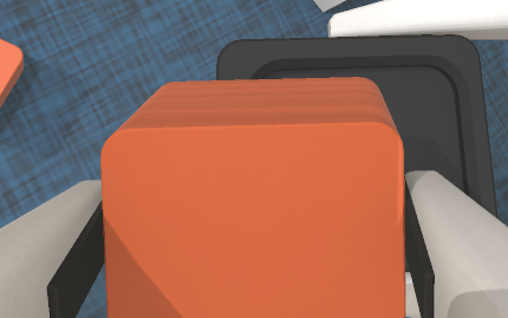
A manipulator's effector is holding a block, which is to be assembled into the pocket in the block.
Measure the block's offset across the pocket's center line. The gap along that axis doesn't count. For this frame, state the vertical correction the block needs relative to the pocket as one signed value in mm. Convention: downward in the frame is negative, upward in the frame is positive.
+2 mm
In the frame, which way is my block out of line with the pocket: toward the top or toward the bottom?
bottom
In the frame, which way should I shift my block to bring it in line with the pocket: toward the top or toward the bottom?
top
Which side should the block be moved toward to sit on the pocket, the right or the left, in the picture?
right
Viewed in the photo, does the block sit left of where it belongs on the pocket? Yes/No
Yes
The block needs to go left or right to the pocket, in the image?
Right
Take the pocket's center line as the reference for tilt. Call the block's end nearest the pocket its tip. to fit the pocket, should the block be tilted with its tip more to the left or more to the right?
left
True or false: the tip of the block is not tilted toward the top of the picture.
False
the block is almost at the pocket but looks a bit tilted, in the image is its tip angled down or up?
its tip is angled up.
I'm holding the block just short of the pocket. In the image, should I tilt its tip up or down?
Down
